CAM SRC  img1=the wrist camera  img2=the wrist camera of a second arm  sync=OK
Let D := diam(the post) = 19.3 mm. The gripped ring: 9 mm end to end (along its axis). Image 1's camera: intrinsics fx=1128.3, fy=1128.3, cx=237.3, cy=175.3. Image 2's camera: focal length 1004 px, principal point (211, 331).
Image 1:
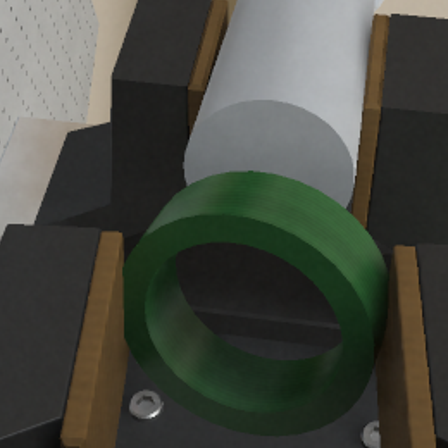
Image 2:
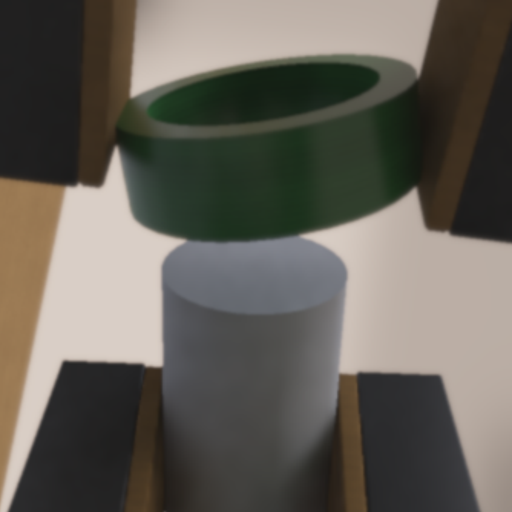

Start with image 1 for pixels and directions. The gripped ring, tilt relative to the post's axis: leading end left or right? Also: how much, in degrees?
10° right

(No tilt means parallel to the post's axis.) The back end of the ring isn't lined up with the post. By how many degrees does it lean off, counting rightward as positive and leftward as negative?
-10°

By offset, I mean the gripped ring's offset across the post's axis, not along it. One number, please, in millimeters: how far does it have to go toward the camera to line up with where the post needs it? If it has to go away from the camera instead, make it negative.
+6 mm

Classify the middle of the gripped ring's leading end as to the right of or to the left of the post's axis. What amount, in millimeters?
2 mm right

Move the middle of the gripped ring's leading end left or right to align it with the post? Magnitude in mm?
2 mm left

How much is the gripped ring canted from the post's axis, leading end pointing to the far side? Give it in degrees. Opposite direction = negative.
3

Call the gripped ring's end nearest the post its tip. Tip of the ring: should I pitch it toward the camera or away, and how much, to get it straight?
Toward, 3°
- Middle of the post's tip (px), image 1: (268, 174)
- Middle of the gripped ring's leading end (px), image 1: (267, 281)
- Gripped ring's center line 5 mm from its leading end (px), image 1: (253, 308)
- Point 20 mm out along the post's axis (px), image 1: (242, 288)
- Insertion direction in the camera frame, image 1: [0.15, -0.56, 0.82]
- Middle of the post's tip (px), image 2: (254, 268)
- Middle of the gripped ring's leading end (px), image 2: (274, 187)
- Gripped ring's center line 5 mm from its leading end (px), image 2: (267, 134)
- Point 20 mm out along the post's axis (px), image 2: (261, 76)
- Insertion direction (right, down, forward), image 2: [-0.01, 0.86, 0.51]
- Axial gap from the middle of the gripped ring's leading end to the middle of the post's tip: 11 mm
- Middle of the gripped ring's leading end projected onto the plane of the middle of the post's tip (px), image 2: (269, 296)
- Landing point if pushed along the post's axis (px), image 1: (279, 218)

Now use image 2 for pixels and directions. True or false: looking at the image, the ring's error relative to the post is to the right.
True

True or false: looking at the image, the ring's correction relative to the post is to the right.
False

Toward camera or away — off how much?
6 mm toward the camera.
